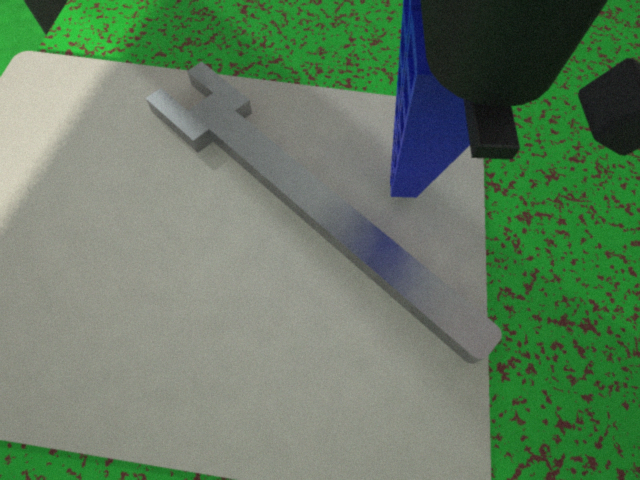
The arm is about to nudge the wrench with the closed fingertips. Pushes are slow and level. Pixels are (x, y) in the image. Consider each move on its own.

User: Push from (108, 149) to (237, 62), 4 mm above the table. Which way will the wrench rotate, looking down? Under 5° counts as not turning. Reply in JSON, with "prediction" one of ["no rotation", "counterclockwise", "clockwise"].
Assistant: {"prediction": "clockwise"}

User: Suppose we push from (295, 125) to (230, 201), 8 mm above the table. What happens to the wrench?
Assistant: It slides, and turns counterclockwise by about 25° (seen from above).

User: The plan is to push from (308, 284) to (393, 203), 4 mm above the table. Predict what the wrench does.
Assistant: It slides, and turns counterclockwise by about 25° (seen from above).
